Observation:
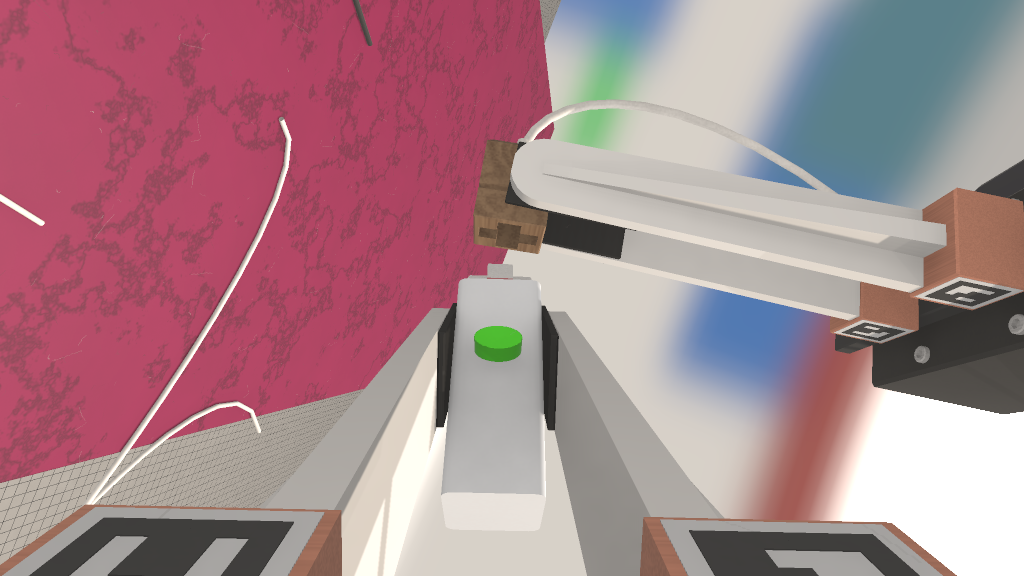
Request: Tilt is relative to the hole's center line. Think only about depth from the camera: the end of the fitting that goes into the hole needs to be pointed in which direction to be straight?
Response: Toward the camera
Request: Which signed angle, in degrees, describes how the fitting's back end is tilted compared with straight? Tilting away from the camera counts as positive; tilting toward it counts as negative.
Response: -20.4°
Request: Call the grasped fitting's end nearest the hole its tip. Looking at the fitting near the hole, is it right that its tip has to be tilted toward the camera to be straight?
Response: Yes
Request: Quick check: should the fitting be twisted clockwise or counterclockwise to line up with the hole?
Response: clockwise
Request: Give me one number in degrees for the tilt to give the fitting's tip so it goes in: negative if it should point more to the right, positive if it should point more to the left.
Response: -5.9°
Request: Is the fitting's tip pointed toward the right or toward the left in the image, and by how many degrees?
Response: Toward the left, 5.9°
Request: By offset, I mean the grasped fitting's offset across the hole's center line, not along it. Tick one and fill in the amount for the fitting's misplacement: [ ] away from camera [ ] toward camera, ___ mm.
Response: Toward camera, 5.9 mm
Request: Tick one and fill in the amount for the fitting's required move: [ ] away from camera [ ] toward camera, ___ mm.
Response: Away from camera, 5.9 mm
